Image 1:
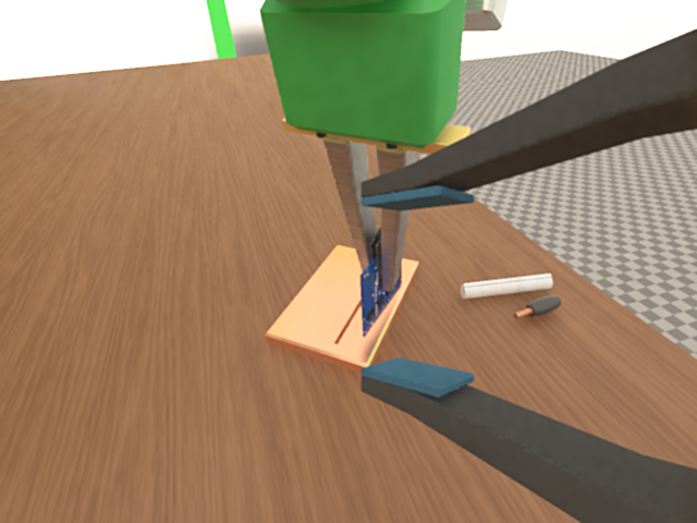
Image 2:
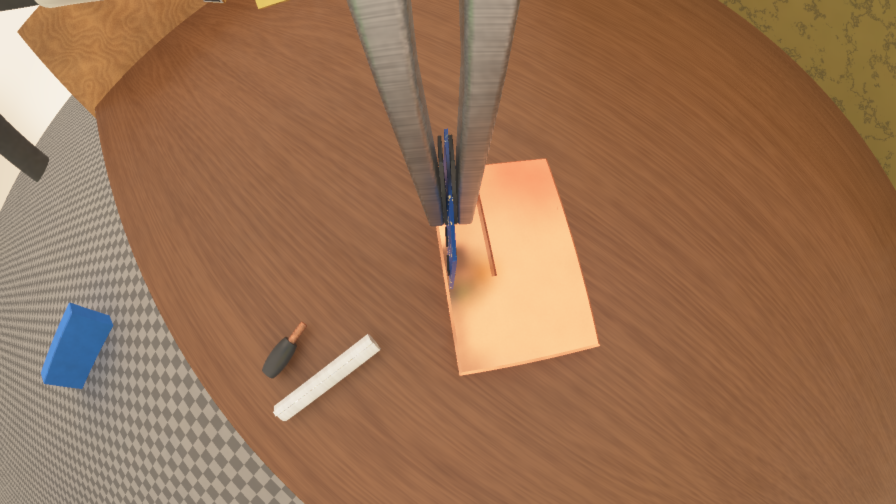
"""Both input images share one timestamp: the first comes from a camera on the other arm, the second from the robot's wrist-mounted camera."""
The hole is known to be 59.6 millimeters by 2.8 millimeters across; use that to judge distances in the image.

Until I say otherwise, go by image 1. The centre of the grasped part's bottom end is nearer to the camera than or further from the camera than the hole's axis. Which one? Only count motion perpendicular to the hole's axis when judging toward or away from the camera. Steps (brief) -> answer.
Image 1: leading end at [383, 309], hole at [353, 313]
Image 2: leading end at [448, 232], hole at [483, 223]
Let g be the gap along the axis, d the offset away from image 1's camera, and s the offset to the right in image 1
s ≈ 20.4 mm
In image 1 it looks 1.9 mm out along the axis: 0.73 g + 0.69 d - 0.04 s = 1.9
In image 2 it looks -8.1 mm out along the axis: 0.43 g - 0.67 d - 0.61 s = -8.1
Solving: g = 6.1 mm, d = -2.5 mm
=> Nearer
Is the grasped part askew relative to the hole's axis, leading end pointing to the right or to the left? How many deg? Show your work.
Leading end at [383, 309]
10 mm back along its center line: [383, 297]
If it were straight, that would be at [383, 298]
The difference has a component of 0.2 px to the left
At about 1.52 px/mm, that's 0.2 / 1.52 = 0.1 mm
Its upper end leans asin(0.1 / 10) = 1° that way, so its leading end points to the right
=> 1° right
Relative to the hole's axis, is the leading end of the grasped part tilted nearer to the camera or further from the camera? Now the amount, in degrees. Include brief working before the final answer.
If it were straight, the grasped part would be seen about 47° from end-on
It's seen about 50° from end-on
Its upper end leans 50 - 47 = 3° further from the camera, so its leading end points nearer to the camera
=> 3° nearer
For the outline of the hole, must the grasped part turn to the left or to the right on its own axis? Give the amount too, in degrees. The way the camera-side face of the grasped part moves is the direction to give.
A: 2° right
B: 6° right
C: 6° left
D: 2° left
B
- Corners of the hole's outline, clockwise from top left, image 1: [367, 287], [371, 288], [337, 344], [333, 343]
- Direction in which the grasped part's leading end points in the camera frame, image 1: [0.06, 0.84, 0.55]
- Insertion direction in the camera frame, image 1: [0.04, 0.81, 0.58]
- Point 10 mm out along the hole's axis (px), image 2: [484, 215]
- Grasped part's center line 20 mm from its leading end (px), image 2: [448, 216]
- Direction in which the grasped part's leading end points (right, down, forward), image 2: [-0.02, 0.31, 0.95]
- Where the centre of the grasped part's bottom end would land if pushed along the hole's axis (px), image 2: [448, 237]
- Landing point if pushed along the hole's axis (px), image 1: [383, 316]
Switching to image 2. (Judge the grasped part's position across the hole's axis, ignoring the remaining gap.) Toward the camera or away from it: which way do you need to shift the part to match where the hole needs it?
Away
